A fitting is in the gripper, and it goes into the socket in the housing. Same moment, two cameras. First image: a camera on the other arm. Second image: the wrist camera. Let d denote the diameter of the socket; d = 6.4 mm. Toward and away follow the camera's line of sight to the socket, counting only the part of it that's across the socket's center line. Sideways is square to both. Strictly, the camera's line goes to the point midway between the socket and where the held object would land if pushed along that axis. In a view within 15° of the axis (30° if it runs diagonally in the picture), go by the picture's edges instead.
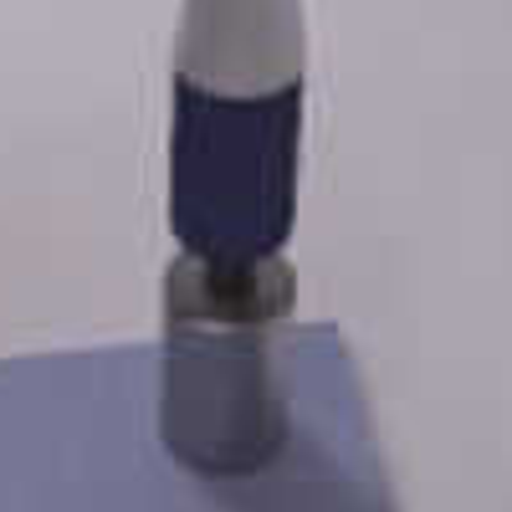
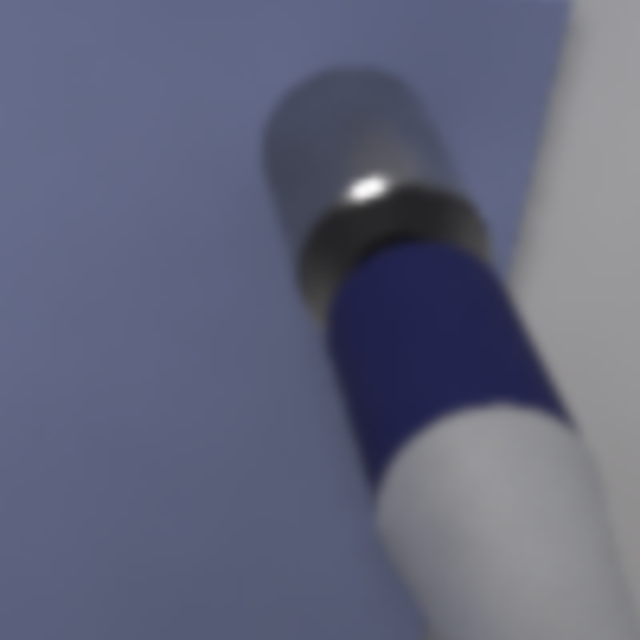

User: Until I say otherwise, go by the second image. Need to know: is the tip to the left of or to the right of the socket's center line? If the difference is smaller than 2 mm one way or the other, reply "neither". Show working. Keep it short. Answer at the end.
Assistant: Tip at (396, 272), socket at (396, 270)
Gap along the axis ≈ 0.2 mm
Pushed straight in, it lands at (396, 271)
Its miss has a component of 0.4 px to the left
Scale that way ≈ 13.16 px/mm
Offset = 0.4 / 13.16 = 0.0 mm
Answer: neither
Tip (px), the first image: (230, 279)
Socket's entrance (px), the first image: (229, 279)
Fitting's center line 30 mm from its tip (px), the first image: (237, 73)
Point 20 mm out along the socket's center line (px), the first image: (234, 146)
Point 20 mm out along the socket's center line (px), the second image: (448, 400)
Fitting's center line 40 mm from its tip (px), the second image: (515, 570)
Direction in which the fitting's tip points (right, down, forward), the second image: [0.00, -0.43, 0.90]
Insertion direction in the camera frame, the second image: [0.00, -0.44, 0.90]
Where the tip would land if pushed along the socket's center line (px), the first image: (230, 280)
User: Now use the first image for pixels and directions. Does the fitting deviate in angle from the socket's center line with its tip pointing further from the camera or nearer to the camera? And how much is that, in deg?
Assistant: 0°
